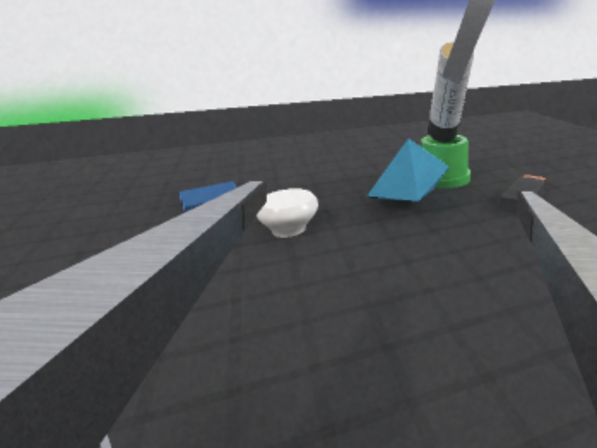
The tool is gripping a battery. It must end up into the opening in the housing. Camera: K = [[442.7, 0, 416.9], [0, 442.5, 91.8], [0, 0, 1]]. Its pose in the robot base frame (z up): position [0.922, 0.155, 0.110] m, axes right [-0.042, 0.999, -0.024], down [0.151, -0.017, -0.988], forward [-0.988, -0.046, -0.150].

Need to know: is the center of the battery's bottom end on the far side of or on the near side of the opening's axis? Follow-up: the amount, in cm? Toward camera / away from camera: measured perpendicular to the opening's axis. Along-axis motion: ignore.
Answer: Hard to tell from this view: probably between 0.3 cm to the near side and 1.7 cm to the far side. A closer look or another angle would help.
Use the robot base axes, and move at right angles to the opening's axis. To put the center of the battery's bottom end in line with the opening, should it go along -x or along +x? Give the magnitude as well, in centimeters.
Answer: Can't tell exactly from this view: somewhere between 1.5 cm -x and 0.5 cm +x. A closer look or another angle would help.
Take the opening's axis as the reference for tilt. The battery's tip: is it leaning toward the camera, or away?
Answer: away
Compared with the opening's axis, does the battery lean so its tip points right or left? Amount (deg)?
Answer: Left, 8.2°
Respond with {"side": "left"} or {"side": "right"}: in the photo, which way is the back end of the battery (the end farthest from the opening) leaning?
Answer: {"side": "right"}
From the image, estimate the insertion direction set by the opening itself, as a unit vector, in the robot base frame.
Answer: [0.00, 0.00, -1.00]
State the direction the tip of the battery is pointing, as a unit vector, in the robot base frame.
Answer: [-0.52, -0.14, -0.84]
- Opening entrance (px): x=444, y=139
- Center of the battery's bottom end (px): x=442, y=131
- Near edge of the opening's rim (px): x=444, y=143
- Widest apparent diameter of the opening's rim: 32 px
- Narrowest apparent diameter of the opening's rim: 8 px
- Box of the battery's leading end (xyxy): [427, 121, 456, 142]
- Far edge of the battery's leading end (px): x=443, y=121
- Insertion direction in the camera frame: [0.02, 0.99, 0.15]
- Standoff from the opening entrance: 0.6 cm
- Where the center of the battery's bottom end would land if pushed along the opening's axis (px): x=442, y=139
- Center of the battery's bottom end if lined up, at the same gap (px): x=444, y=131
